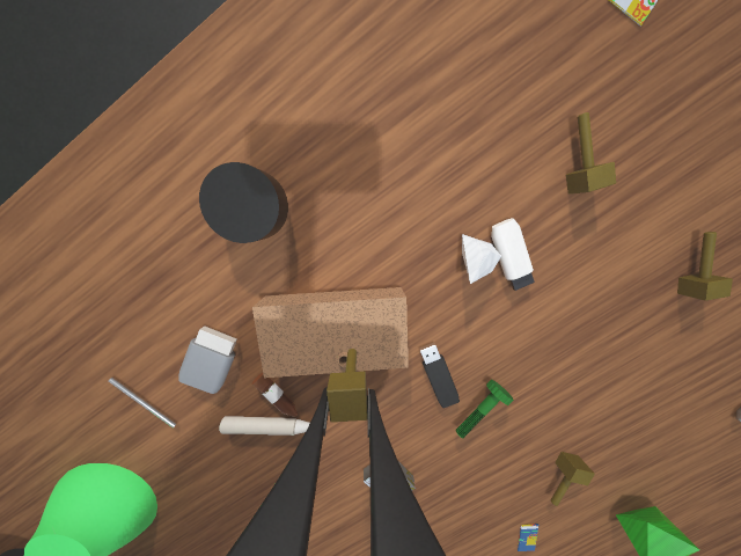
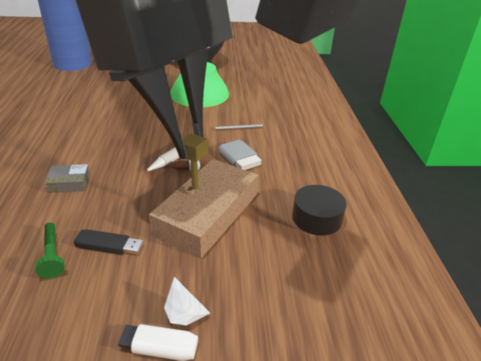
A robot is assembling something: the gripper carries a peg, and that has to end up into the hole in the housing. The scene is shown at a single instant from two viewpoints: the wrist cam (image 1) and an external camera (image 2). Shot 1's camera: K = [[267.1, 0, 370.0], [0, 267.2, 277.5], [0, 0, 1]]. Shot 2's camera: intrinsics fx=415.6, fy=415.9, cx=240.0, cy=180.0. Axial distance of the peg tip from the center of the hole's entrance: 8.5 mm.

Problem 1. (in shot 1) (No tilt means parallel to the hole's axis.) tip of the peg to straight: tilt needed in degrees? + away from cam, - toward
+2°
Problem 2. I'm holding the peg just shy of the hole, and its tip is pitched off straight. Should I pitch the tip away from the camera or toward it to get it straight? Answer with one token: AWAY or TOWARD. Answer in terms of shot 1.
AWAY
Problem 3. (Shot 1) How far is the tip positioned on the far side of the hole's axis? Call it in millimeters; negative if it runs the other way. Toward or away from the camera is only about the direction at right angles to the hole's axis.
-11.2
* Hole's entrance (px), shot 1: [344, 360]
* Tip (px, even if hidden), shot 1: [352, 352]
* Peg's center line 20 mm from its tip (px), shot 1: [350, 372]
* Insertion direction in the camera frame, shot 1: [-0.04, -0.23, 0.97]
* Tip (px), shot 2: [195, 188]
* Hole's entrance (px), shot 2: [189, 188]
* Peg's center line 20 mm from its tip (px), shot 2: [194, 167]
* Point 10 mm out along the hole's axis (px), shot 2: [189, 178]
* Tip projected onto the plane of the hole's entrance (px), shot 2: [195, 196]
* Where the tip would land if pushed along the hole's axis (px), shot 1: [352, 345]
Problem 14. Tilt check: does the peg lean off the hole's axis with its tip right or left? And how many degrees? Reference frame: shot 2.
1° right
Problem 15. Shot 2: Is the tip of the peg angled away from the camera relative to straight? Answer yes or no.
no
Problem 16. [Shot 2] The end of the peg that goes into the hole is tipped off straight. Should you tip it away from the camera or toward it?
away
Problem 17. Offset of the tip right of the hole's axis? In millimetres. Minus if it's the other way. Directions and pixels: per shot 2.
4.8
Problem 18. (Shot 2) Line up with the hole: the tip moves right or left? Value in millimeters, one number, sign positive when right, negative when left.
-4.8
